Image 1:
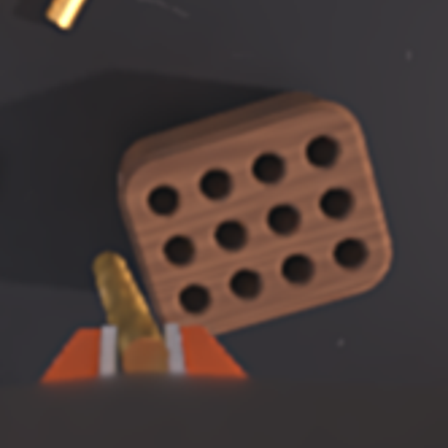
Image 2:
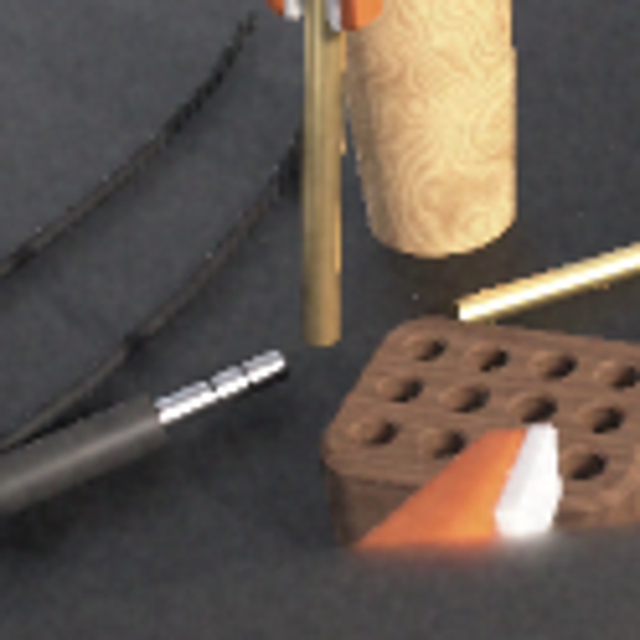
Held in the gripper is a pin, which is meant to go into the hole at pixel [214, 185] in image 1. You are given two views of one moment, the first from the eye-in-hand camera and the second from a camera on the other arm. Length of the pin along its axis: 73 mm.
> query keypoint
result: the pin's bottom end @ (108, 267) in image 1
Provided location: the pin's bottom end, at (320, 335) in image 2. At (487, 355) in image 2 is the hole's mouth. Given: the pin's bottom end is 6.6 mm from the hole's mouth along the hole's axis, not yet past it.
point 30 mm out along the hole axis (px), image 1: (230, 214)
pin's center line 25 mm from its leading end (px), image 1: (117, 289)
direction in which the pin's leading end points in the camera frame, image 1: [-0.05, -0.12, 0.99]
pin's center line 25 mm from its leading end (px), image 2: (321, 211)
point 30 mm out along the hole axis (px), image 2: (472, 211)
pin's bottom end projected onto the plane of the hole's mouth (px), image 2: (325, 365)
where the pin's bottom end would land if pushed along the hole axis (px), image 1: (109, 259)
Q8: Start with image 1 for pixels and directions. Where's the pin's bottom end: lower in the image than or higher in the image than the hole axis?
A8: lower
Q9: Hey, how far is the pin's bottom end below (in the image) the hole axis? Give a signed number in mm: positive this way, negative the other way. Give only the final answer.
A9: 17
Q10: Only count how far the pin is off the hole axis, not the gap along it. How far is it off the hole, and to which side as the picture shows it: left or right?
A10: 23 mm to the left
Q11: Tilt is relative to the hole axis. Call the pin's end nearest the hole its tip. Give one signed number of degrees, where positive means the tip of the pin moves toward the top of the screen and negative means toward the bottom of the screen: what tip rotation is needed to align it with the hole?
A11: 6
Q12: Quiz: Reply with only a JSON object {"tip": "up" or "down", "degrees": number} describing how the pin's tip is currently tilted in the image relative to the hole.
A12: {"tip": "down", "degrees": 6}
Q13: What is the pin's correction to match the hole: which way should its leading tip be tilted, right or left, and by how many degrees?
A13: Right, 5 degrees
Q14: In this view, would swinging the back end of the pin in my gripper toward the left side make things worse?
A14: No
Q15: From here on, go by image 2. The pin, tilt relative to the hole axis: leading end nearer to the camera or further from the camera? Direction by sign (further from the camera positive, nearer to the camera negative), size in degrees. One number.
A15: -1
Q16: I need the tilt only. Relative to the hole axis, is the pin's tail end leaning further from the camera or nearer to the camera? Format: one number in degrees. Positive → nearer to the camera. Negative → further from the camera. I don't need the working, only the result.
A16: -1
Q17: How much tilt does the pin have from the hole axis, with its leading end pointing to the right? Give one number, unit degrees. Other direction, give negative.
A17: -8
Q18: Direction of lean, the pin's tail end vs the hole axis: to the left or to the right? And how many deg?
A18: 8 degrees right
